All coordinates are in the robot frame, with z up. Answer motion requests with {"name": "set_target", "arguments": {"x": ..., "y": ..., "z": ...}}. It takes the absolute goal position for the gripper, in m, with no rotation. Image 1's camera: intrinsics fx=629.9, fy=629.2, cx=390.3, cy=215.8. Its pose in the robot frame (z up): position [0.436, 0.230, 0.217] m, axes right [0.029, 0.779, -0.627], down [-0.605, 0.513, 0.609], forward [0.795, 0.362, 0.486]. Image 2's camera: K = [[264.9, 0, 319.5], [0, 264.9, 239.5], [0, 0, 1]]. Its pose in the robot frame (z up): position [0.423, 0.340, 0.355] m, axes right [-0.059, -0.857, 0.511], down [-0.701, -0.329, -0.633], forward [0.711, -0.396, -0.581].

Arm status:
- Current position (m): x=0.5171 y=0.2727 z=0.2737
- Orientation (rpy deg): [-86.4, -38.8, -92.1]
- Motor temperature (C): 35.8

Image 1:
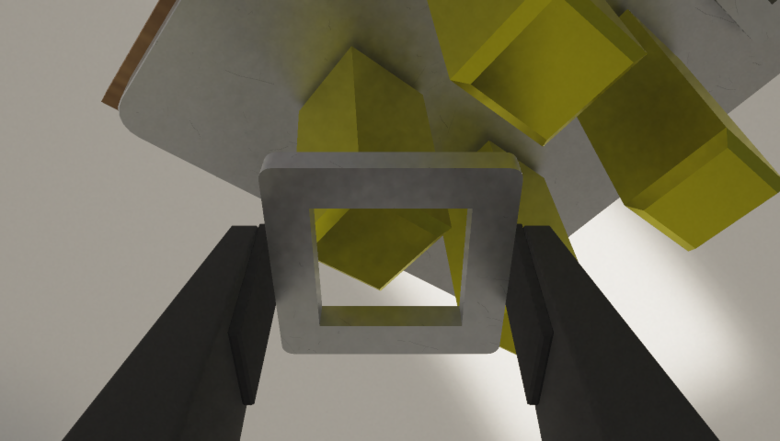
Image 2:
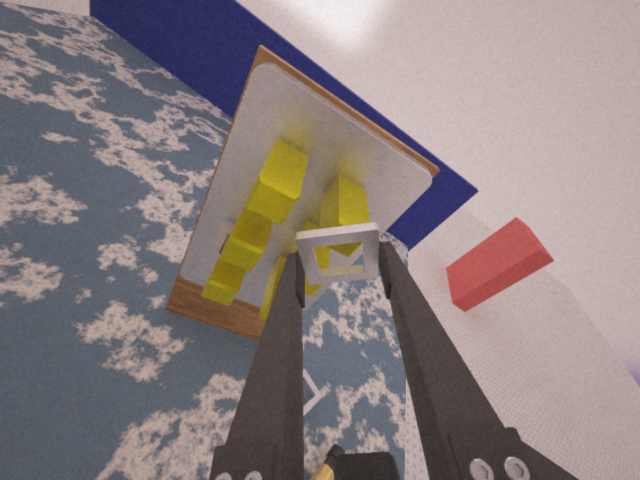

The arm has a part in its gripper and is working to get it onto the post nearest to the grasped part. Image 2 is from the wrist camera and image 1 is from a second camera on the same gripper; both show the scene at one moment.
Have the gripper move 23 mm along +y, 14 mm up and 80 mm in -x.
{"name": "set_target", "arguments": {"x": 0.4371, "y": 0.2957, "z": 0.2877}}

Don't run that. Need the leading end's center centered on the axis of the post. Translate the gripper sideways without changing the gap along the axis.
{"name": "set_target", "arguments": {"x": 0.5171, "y": 0.2725, "z": 0.2783}}
